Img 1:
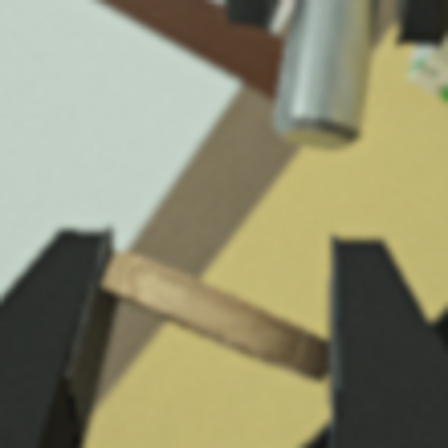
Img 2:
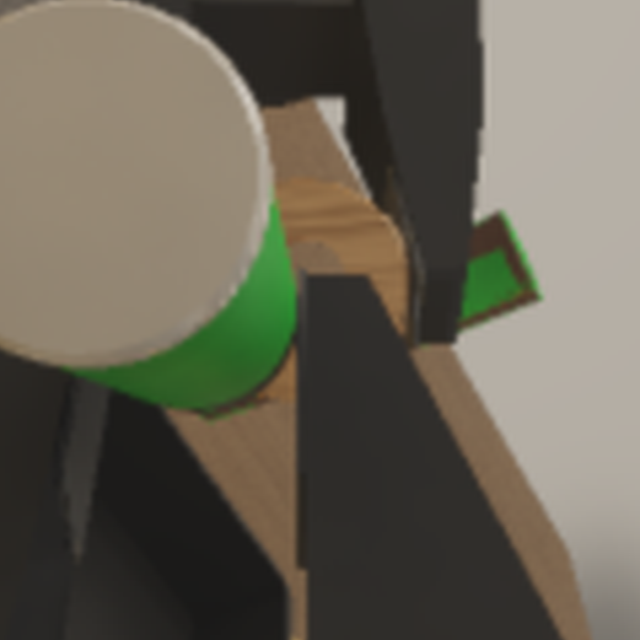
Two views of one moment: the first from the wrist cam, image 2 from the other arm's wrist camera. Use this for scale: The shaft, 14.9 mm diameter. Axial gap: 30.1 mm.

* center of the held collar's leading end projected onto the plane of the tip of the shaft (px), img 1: [258, 113]
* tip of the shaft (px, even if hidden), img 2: [222, 340]
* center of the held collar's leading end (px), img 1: [226, 301]
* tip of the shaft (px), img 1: [315, 140]
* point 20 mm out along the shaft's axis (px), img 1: [297, 257]
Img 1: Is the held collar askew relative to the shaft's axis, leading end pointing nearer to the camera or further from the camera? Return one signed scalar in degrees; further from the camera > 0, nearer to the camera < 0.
-1
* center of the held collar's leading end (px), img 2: [296, 288]
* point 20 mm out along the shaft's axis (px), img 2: [233, 352]
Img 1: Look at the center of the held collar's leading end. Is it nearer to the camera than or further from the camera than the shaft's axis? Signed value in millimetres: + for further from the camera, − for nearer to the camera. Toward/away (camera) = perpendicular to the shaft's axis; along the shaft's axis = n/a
-10.6
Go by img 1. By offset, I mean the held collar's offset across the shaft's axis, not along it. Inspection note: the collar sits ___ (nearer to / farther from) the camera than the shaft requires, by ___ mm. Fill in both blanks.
Nearer to, 10.6 mm
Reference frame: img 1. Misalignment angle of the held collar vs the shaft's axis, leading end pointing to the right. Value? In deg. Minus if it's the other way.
14
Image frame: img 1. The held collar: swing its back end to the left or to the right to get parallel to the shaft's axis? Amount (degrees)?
right, 14°
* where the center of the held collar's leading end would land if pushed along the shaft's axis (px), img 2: [289, 259]
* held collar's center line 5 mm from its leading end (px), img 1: [212, 331]
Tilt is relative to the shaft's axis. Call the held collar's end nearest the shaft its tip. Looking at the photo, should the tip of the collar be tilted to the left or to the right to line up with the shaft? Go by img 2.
To the right.
